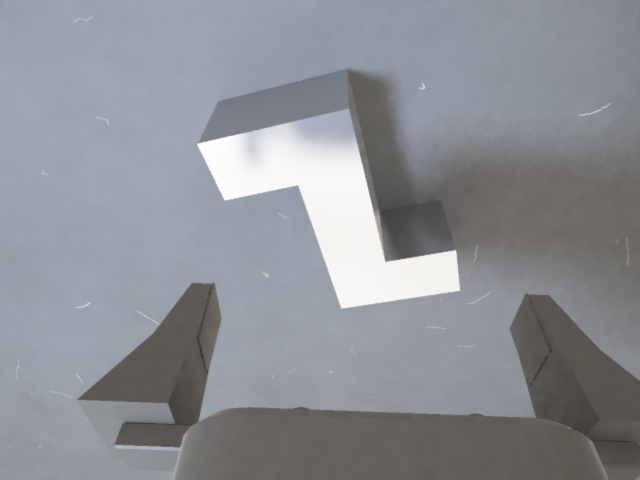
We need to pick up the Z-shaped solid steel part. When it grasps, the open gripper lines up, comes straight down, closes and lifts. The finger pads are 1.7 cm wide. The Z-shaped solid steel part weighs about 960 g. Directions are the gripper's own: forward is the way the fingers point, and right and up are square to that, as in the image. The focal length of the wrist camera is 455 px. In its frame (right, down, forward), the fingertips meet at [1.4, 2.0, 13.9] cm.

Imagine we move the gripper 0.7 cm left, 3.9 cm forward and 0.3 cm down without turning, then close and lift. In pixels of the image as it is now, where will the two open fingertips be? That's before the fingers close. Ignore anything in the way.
[221, 226] and [464, 234]

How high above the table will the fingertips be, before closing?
3.9 cm

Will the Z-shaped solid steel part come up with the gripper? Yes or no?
No

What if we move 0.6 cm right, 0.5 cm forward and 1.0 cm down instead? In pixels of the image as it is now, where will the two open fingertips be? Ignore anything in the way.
[244, 309] and [522, 318]

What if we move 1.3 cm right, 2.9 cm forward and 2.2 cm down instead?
[273, 284] and [510, 292]

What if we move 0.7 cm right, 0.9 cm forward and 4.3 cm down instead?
[254, 360] and [493, 369]

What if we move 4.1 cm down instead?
[232, 376] and [483, 385]
